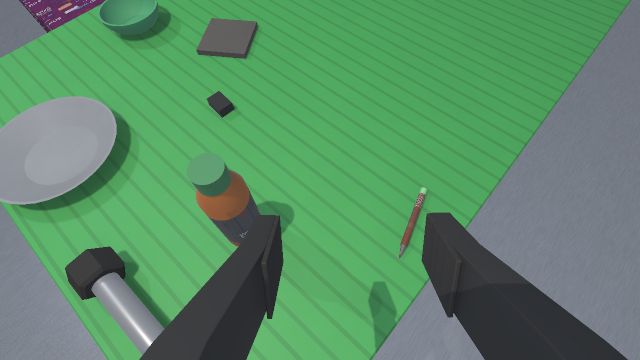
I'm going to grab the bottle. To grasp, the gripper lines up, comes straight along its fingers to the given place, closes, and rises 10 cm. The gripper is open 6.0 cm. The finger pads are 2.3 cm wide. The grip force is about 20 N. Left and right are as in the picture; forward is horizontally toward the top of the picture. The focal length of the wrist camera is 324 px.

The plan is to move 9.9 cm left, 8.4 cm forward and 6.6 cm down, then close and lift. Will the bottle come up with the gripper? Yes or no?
Yes

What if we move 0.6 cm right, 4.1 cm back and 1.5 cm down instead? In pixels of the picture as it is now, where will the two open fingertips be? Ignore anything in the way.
(295, 347) and (445, 346)

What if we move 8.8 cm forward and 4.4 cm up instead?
(280, 12) and (417, 8)

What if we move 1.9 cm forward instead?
(284, 198) and (417, 196)

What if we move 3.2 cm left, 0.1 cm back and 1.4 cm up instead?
(195, 230) and (349, 228)
